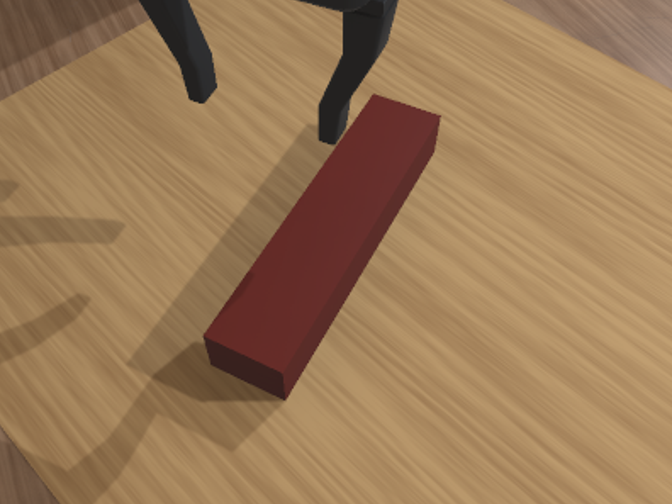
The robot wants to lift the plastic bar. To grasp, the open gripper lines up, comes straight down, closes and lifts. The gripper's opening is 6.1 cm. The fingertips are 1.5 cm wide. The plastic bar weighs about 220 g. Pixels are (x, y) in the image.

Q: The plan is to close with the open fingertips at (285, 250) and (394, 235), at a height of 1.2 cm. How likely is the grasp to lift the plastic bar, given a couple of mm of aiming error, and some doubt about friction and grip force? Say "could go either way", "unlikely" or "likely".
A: unlikely
